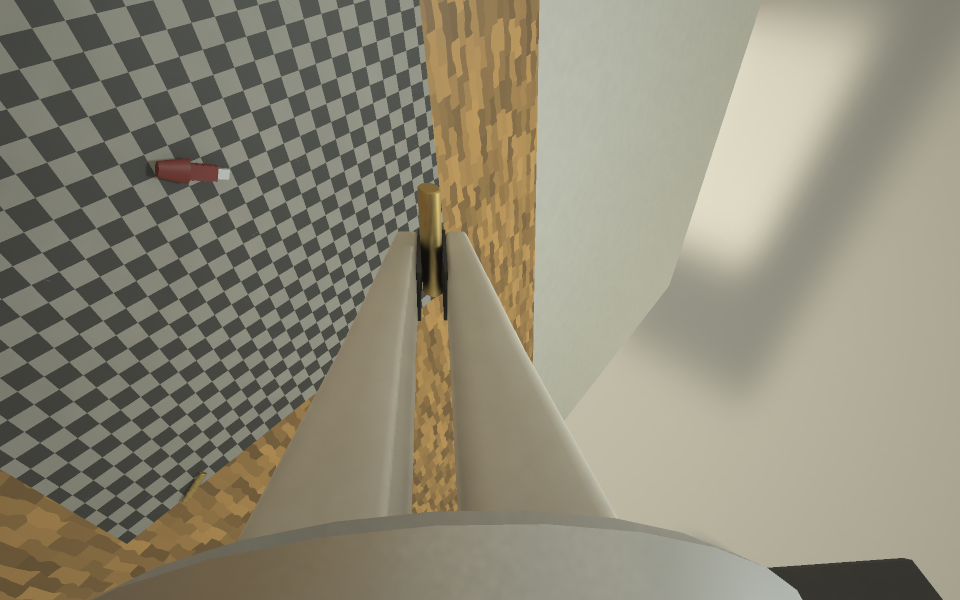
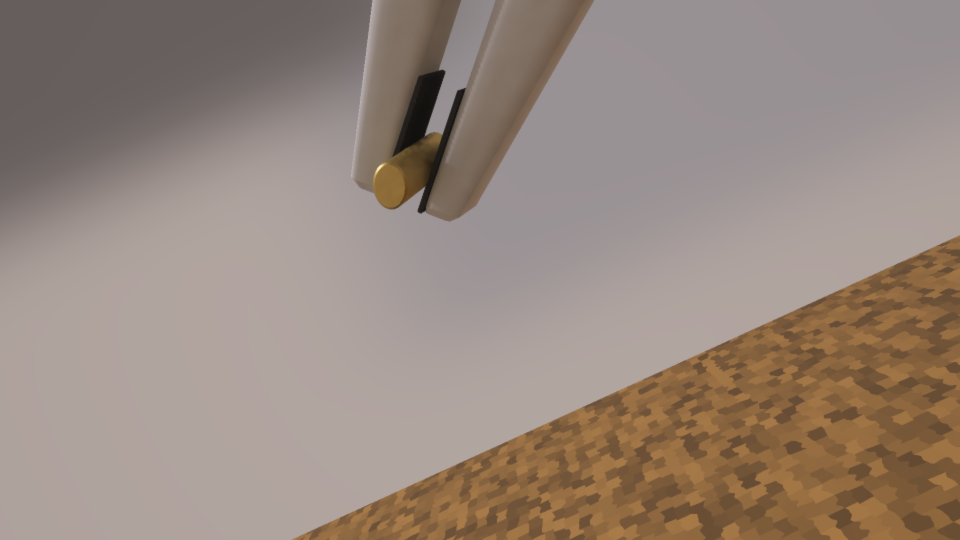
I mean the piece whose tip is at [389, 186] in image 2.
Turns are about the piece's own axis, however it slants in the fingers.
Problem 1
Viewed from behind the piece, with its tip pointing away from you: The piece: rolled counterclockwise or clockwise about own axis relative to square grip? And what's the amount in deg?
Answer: Clockwise, 21°
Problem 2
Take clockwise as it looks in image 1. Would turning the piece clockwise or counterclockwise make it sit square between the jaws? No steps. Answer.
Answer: Clockwise
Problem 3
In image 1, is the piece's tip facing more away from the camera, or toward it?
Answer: Toward
